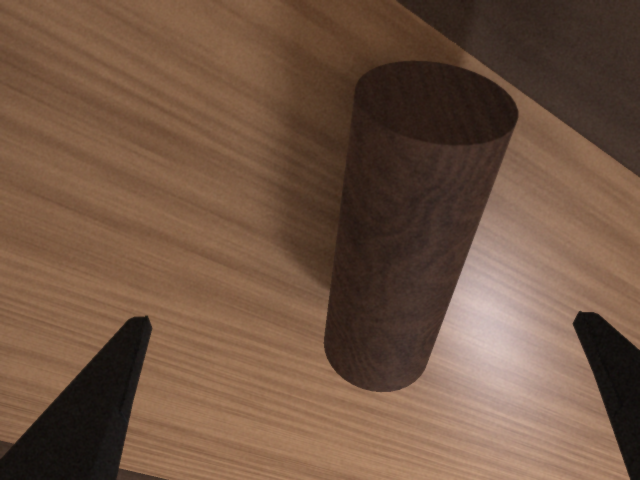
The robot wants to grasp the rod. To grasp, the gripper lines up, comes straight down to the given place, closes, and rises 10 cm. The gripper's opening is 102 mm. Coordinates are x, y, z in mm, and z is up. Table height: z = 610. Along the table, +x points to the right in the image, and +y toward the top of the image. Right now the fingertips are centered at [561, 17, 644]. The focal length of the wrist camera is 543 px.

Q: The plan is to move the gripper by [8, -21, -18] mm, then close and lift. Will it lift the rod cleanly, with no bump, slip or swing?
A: Yes.

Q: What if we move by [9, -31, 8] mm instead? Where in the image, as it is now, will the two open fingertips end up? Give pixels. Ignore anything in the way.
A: [204, 415] and [581, 411]

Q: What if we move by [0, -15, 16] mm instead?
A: [149, 415] and [577, 410]

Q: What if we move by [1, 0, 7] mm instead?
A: [148, 345] and [589, 340]

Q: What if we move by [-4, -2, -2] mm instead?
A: [138, 318] and [553, 313]
